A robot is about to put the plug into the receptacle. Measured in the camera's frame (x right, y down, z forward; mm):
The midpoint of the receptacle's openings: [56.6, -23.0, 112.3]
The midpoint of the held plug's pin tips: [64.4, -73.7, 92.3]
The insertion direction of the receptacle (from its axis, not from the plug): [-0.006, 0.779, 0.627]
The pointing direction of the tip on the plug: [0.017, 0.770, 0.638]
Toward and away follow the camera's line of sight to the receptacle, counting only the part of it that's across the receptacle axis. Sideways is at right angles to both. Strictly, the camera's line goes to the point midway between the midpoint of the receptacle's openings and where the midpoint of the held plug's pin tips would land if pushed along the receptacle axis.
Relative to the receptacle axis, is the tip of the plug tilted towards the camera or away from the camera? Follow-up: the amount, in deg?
1.3° away
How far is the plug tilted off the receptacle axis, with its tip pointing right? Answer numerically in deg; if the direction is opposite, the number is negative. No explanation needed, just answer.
0.8
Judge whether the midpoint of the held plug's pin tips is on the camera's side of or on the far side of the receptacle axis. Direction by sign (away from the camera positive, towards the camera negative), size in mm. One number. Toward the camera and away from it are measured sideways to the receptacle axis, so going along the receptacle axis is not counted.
17.8
